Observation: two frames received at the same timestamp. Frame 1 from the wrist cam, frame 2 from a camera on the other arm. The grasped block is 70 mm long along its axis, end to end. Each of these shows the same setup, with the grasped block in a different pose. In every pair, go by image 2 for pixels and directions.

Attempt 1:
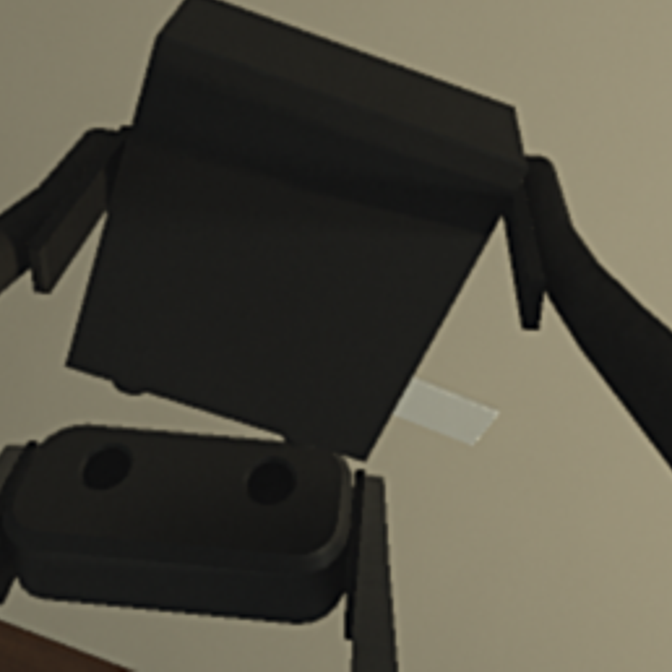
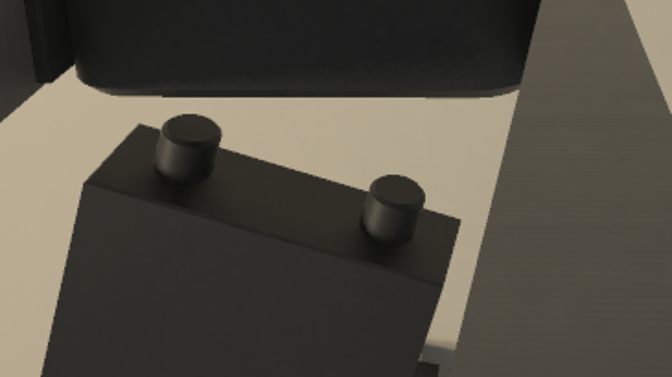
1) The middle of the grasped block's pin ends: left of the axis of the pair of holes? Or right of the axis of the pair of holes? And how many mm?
Left, 5.3 mm
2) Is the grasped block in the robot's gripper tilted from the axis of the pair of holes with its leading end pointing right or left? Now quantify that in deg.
Right, 18°
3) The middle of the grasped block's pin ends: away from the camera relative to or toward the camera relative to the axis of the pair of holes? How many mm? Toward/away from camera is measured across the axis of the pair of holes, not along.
Away, 3.2 mm

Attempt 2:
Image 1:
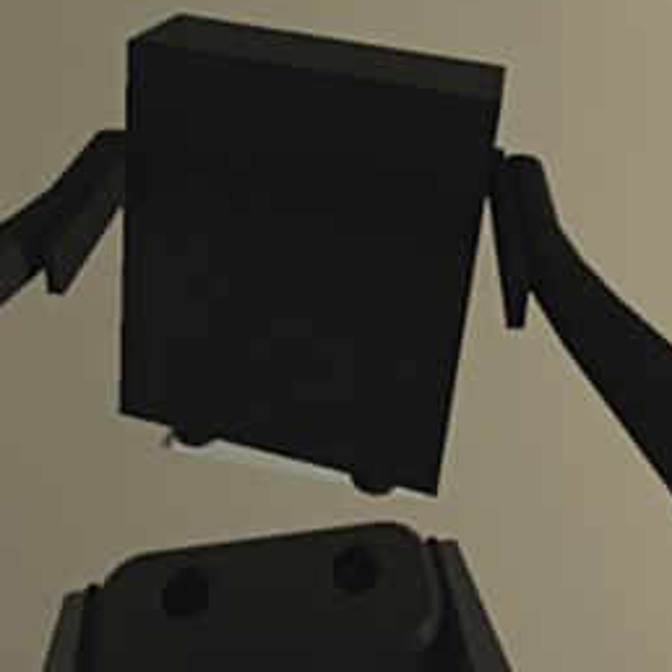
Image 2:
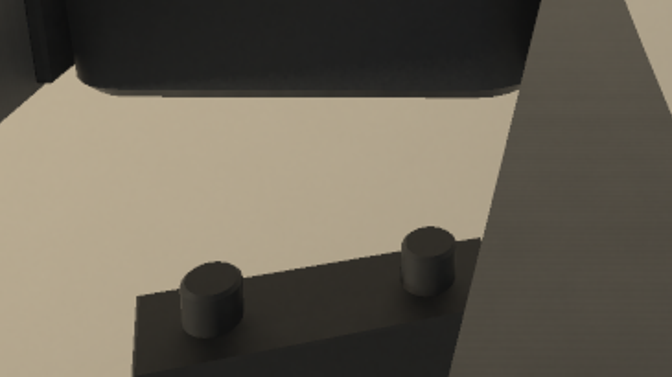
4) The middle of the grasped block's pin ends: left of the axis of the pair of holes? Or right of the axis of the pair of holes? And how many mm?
Left, 2.7 mm
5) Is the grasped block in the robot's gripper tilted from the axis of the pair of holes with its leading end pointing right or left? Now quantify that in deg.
Right, 4°
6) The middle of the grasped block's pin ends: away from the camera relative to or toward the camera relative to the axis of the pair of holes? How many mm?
Toward, 0.7 mm

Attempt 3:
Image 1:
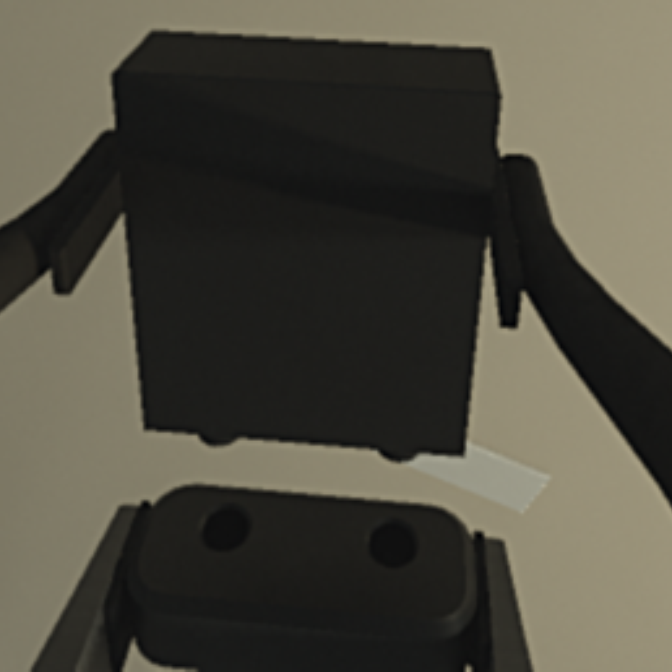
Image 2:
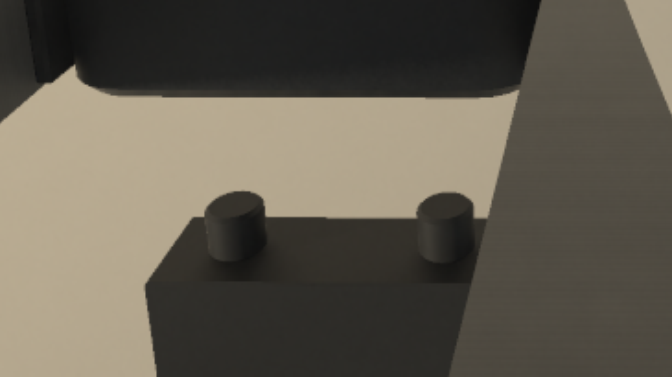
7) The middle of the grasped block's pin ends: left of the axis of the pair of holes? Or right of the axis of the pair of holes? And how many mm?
0.0 mm
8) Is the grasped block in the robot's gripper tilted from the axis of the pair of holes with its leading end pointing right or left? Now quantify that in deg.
0°
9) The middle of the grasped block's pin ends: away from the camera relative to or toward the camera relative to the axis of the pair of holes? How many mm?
0.0 mm
